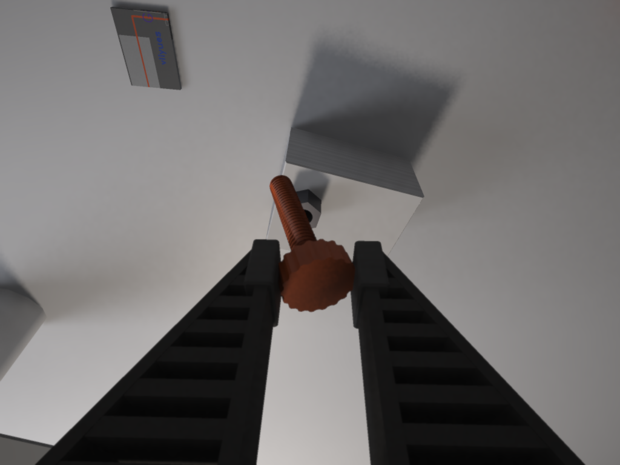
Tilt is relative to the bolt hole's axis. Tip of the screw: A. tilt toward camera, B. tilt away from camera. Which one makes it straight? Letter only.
A

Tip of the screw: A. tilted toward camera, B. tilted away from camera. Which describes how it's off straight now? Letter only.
B

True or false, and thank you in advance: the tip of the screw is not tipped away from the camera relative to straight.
False

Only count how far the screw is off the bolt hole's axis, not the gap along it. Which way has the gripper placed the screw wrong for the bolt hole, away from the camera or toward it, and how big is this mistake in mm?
Toward the camera, 33 mm.

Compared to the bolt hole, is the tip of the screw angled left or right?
Left.

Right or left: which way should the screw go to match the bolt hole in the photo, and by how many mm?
Right, 10 mm

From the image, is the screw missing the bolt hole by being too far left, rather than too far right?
Yes
